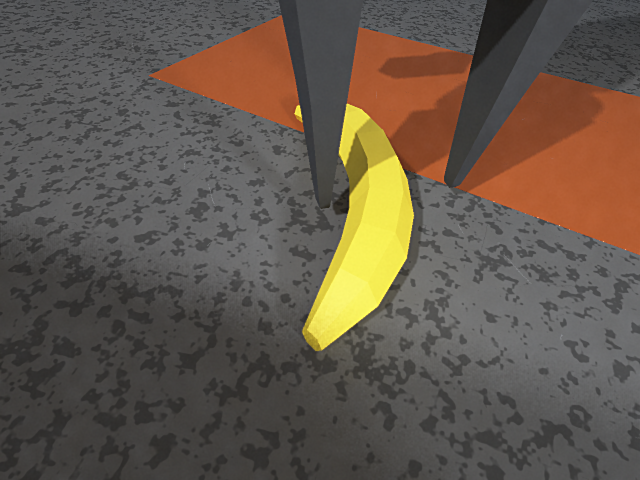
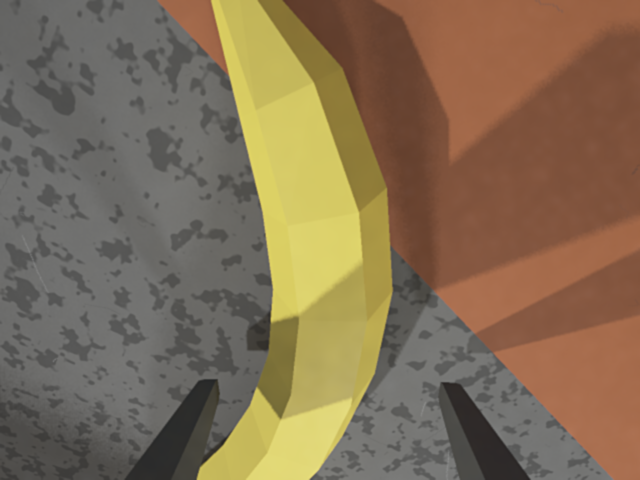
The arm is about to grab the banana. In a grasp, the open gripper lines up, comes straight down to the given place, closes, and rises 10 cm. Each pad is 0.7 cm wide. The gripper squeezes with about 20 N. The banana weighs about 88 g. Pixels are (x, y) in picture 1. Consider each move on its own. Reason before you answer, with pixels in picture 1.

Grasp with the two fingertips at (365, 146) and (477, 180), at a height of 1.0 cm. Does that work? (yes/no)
Way in: a finger hits the banana at (367, 123).
Answer: no

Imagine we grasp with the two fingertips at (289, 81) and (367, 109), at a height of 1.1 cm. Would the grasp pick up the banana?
Way in: clear.
Between the pads: nothing. They close 1.1 cm to the side of it.
Answer: No
